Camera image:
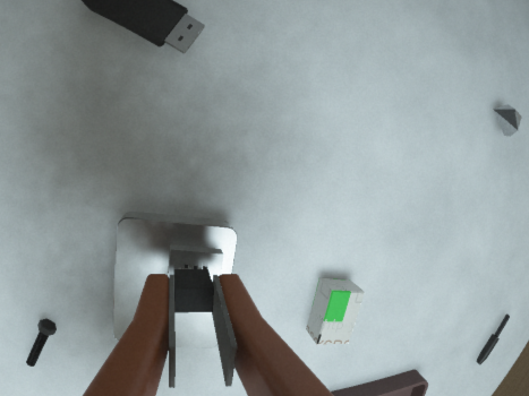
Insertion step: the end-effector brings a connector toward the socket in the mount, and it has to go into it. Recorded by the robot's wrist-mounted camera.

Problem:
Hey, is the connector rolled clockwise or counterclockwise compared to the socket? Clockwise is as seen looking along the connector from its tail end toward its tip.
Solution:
Counterclockwise

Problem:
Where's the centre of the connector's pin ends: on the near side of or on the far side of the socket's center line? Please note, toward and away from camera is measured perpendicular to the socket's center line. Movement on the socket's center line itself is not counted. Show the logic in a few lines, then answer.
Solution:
Tip at (189, 273), socket at (195, 272)
Gap along the axis ≈ 3.0 mm
Pushed straight in, it lands at (189, 270)
Its miss has a component of 3.0 px to the near side
Scale that way ≈ 2.58 px/mm
Offset = 3.0 / 2.58 = 1.2 mm
Final answer: Near side

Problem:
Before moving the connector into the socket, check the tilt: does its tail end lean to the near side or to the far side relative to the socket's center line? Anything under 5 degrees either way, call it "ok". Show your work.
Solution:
If it were straight, the connector would be seen about 21° from end-on
It's seen about 21° from end-on
Its tail end leans 21 - 21 = 0°
Final answer: ok
